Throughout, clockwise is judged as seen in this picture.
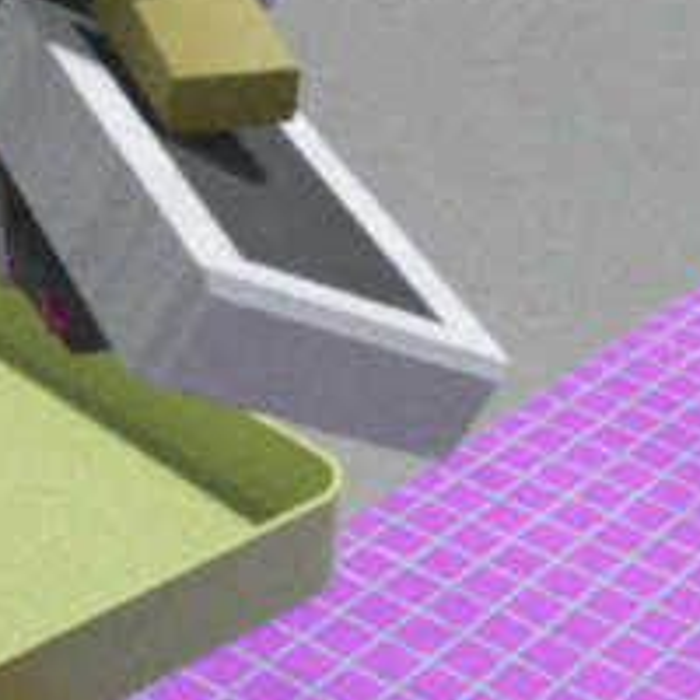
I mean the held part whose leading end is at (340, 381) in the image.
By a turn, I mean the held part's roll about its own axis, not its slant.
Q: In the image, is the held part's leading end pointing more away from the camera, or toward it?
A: toward
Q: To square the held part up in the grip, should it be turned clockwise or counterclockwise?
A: counterclockwise
